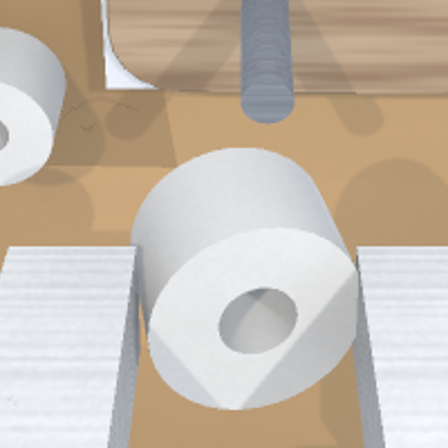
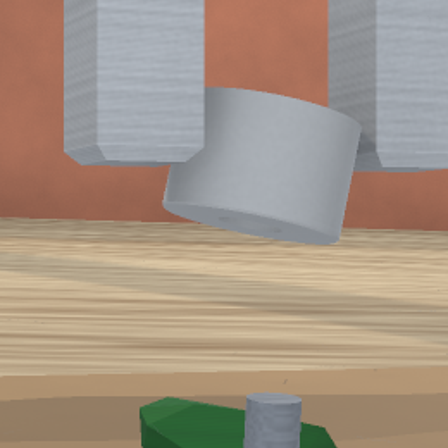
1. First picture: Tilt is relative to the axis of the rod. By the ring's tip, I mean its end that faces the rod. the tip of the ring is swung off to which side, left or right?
left
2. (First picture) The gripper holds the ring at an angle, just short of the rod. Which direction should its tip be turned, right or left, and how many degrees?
Right, 13 degrees
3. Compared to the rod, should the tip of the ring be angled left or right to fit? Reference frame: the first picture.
Right.
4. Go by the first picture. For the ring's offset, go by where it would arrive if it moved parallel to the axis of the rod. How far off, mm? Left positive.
5 mm
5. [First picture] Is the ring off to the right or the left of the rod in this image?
The left
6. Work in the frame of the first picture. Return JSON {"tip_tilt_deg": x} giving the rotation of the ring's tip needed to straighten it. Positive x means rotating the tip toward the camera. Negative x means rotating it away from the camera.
{"tip_tilt_deg": 7}
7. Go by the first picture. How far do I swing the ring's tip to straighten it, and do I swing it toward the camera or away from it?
7°, toward the camera
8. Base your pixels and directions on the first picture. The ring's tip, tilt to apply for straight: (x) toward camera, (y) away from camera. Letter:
x
